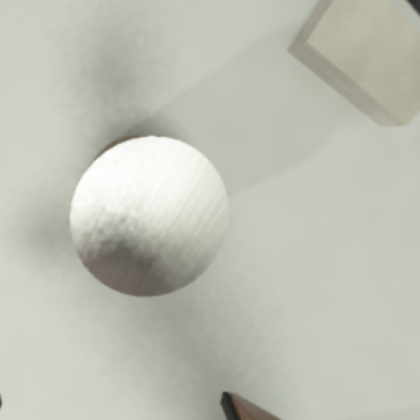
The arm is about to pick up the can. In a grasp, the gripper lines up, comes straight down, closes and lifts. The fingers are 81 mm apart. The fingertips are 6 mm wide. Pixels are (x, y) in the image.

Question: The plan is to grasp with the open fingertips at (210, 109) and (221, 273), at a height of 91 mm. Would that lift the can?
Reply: No.
